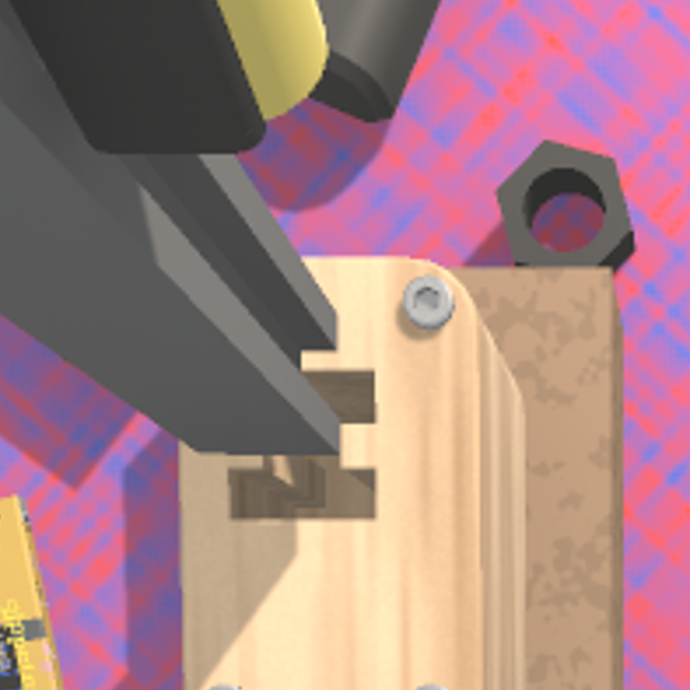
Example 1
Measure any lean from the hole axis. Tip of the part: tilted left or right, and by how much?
Left by 4°
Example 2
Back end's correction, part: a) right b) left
b
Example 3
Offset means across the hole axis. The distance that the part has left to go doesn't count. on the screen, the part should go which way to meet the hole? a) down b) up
a
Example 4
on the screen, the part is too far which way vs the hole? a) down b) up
b
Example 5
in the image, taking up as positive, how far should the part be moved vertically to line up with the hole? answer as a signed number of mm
-4.4 mm
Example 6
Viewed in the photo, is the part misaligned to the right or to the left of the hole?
Left
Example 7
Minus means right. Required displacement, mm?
-0.6 mm
